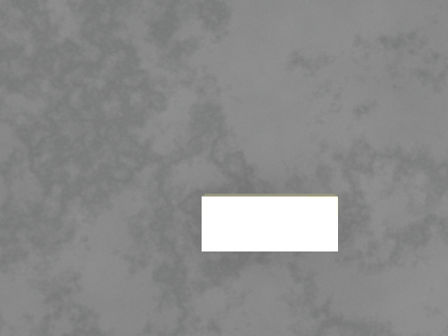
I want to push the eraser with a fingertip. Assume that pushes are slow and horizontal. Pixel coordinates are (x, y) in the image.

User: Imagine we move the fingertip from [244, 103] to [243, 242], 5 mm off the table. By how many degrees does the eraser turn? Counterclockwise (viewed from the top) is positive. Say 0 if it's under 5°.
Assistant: 28
